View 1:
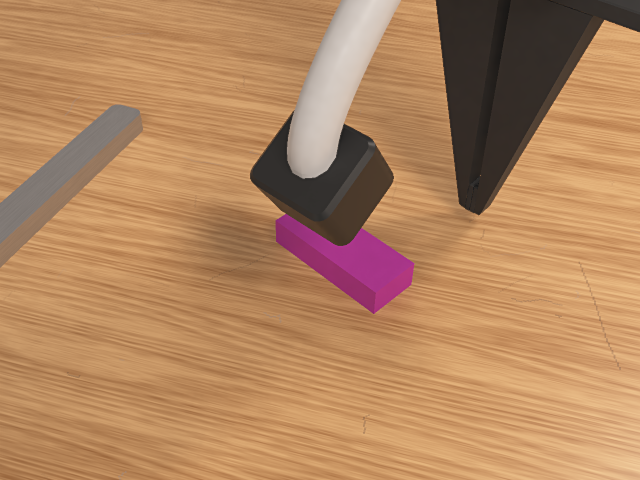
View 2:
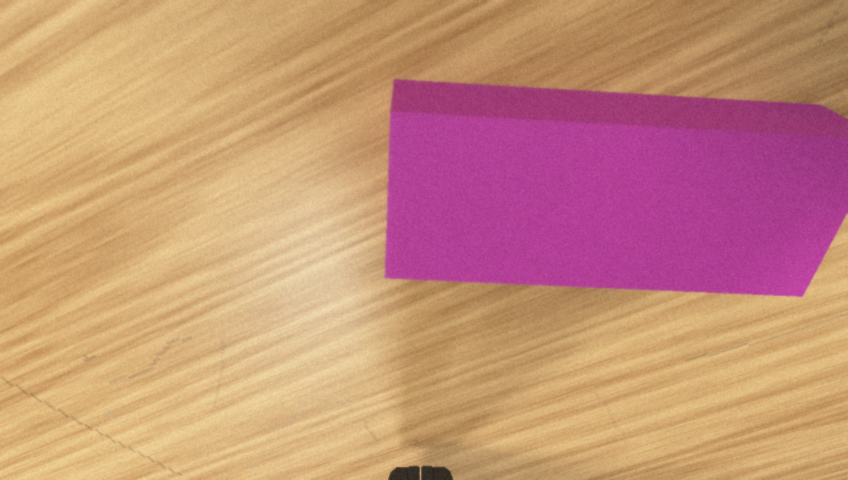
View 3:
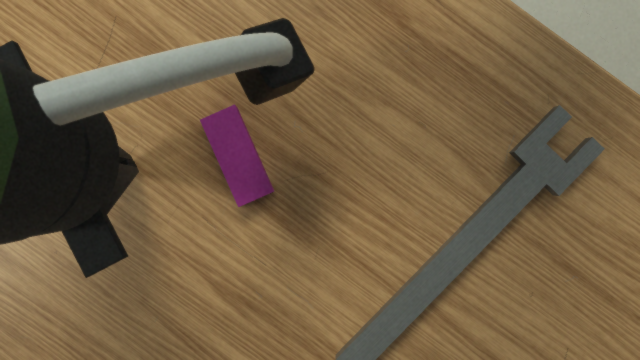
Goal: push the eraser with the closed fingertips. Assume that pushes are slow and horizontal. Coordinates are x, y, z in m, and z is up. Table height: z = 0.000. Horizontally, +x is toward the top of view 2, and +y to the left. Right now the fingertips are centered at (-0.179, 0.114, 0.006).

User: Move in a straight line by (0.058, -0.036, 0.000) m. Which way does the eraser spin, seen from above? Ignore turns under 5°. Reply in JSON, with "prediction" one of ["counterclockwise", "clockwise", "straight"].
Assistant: {"prediction": "counterclockwise"}
